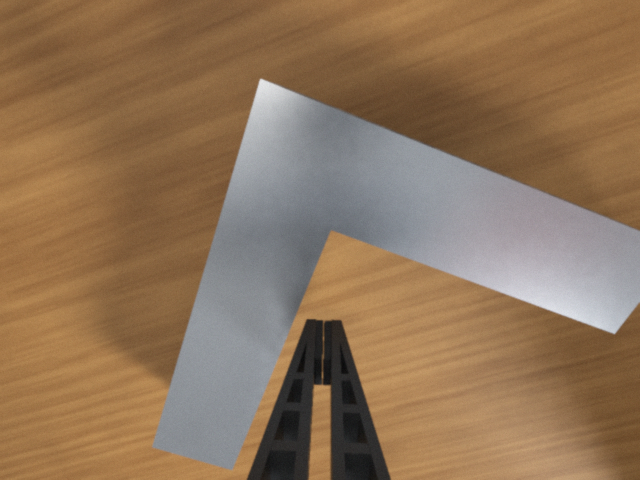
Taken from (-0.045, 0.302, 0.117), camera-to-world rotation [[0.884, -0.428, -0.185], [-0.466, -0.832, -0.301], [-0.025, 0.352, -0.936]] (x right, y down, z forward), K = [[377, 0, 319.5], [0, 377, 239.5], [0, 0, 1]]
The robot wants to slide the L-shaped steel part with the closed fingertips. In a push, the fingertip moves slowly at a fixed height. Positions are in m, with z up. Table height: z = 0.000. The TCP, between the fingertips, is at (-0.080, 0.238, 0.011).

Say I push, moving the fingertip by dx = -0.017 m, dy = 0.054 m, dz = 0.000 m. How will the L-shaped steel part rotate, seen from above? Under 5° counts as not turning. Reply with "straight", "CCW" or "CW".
CW
